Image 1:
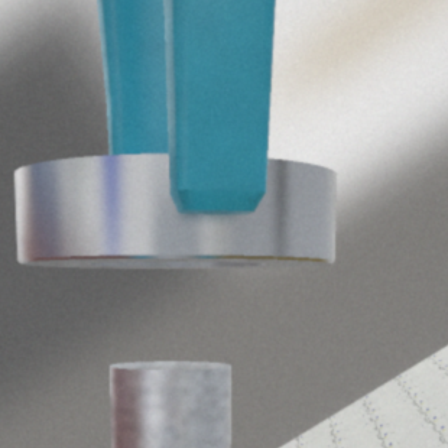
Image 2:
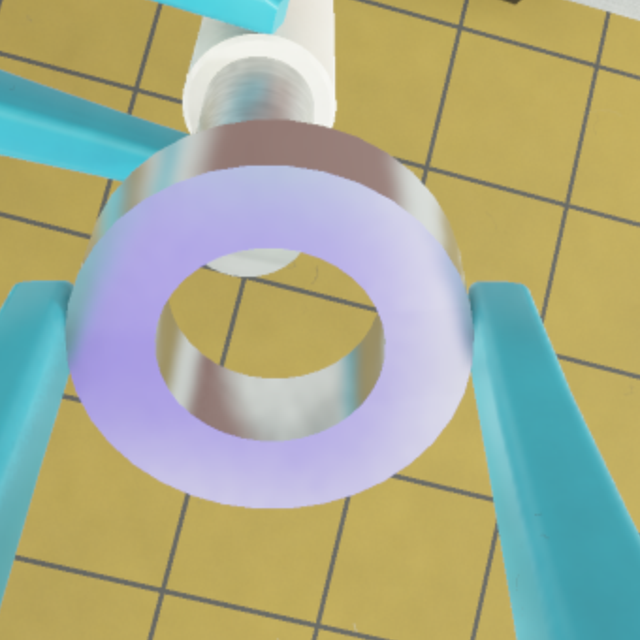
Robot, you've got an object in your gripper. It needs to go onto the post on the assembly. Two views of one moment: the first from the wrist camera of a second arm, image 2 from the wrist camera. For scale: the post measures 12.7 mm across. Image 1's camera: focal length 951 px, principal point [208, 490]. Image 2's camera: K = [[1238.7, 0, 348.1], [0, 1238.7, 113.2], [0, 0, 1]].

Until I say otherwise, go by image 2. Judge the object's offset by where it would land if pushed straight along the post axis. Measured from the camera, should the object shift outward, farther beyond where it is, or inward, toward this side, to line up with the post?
Inward
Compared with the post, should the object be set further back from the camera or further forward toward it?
Further forward
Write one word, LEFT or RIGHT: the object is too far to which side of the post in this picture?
RIGHT
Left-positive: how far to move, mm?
3 mm
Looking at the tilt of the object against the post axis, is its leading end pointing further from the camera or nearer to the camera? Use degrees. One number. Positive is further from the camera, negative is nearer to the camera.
0
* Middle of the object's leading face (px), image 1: [177, 264]
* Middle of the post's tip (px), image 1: [170, 365]
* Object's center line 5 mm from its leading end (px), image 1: [176, 215]
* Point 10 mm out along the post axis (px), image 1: [169, 267]
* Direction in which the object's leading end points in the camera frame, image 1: [0.00, 0.98, 0.20]
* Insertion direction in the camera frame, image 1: [0.00, 0.98, 0.20]
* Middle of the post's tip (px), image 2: [245, 219]
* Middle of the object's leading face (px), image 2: [274, 290]
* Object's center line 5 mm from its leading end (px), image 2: [272, 322]
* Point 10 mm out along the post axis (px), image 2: [239, 274]
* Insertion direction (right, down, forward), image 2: [-0.02, -0.40, 0.91]
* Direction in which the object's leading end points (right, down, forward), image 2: [-0.02, -0.40, 0.91]
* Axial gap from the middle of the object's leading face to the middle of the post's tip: 10 mm
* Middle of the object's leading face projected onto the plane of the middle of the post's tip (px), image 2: [278, 232]
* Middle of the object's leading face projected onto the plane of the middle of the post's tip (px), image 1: [177, 363]
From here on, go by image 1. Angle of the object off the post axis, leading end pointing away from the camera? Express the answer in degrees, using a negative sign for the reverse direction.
0
